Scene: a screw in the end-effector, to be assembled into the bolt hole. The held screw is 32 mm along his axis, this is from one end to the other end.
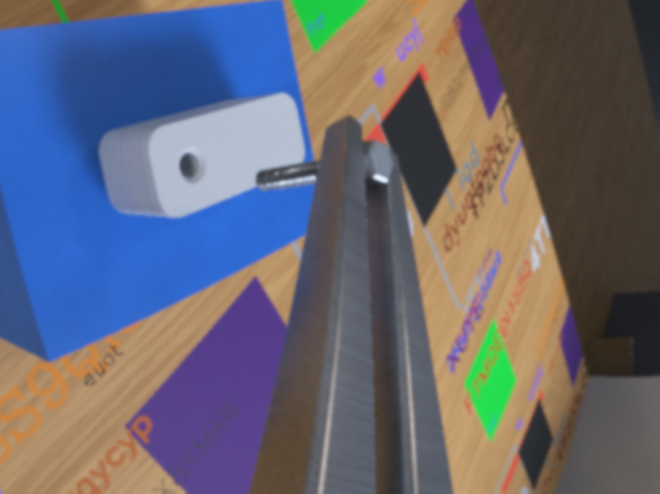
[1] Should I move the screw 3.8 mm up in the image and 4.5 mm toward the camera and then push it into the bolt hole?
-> Not yet. Tilt the screw's back end 6° down in the image, pivoting on its leading end. Then make that move, and guide it straight in.
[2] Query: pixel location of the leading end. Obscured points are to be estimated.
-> (262, 180)
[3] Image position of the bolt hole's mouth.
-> (192, 165)
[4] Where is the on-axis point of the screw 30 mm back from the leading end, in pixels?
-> (373, 162)
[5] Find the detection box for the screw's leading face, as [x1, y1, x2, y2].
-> [254, 169, 269, 190]
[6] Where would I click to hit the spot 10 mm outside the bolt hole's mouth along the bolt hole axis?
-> (221, 164)
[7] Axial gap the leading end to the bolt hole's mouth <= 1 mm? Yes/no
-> No
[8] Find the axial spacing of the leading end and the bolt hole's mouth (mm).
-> 18.3 mm
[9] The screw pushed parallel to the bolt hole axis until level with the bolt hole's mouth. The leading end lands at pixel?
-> (206, 180)
